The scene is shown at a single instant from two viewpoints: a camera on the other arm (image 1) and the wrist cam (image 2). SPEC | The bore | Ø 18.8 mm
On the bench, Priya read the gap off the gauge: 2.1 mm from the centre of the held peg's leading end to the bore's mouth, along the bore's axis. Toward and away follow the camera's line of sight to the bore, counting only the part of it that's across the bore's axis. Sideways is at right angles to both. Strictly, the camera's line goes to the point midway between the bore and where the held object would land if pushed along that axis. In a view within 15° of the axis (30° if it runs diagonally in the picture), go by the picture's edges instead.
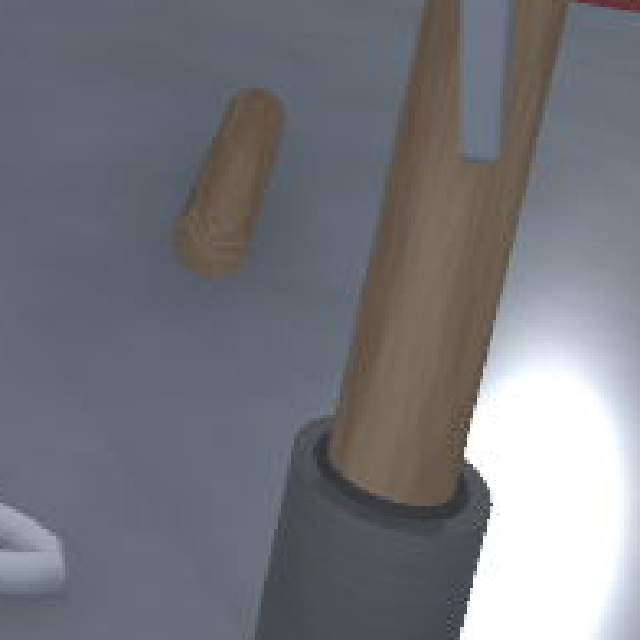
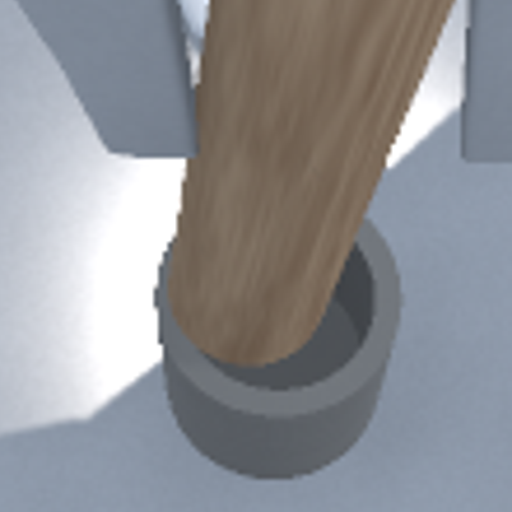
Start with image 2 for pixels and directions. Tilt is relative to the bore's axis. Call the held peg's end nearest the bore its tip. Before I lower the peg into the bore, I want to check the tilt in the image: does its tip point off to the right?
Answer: No
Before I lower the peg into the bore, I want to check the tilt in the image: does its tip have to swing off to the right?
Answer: Yes
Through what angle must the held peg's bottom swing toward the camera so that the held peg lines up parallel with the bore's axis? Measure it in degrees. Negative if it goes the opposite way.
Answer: 0
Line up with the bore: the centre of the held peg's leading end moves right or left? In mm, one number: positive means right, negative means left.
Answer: 3.0
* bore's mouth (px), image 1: [390, 471]
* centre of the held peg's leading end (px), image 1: [390, 468]
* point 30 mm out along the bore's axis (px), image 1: [441, 246]
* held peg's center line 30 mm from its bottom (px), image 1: [443, 232]
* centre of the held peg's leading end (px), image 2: [247, 289]
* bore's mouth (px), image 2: [279, 296]
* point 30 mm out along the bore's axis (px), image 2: [285, 189]
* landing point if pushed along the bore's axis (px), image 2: [247, 295]
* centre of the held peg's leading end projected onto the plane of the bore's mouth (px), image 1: [387, 484]
